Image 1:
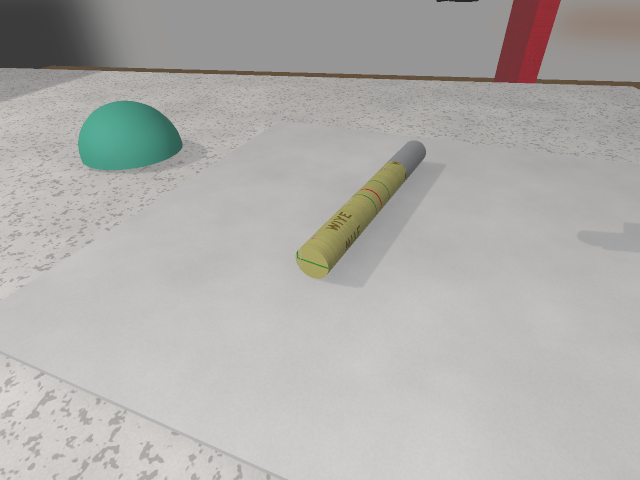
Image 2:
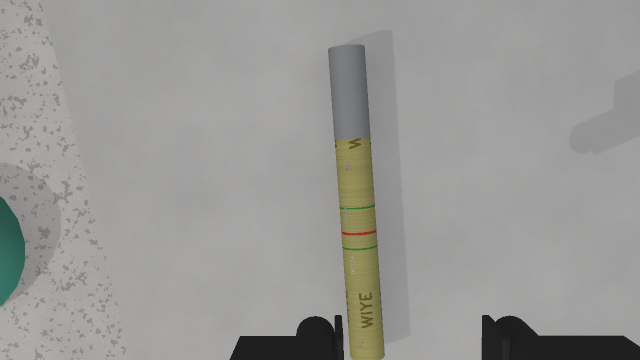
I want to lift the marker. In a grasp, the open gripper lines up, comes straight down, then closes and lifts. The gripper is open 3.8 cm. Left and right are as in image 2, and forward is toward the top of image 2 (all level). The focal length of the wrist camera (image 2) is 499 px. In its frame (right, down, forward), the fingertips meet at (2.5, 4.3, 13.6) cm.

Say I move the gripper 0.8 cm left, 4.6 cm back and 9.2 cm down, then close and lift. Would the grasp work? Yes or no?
Yes

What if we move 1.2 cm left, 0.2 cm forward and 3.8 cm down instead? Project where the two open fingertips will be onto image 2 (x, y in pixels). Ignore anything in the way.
(304, 289) and (413, 288)

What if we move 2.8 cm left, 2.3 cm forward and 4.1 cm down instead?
(260, 228) and (368, 227)

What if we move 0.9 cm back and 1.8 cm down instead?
(339, 340) and (462, 340)
